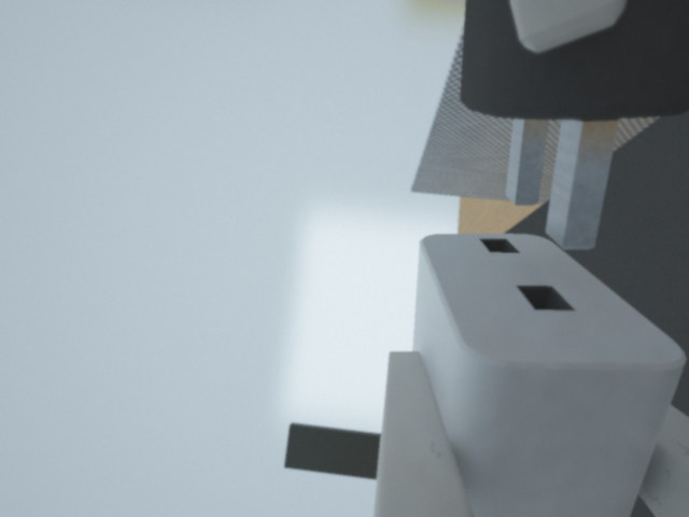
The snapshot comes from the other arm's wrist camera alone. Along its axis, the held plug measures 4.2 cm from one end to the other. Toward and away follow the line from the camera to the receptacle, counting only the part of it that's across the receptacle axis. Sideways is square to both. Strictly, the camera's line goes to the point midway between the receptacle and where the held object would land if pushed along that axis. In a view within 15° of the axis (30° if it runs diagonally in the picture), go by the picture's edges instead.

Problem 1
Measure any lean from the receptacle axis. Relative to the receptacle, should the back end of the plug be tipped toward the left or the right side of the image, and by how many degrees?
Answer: Toward the right side, 2 degrees
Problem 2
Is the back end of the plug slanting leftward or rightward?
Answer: It slants leftward.
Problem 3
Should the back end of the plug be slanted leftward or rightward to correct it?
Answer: It should be slanted rightward.
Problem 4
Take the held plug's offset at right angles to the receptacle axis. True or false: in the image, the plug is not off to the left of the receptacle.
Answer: True
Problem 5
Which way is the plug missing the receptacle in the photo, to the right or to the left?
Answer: It's missing it to the right.
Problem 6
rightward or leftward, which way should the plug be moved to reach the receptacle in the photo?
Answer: leftward
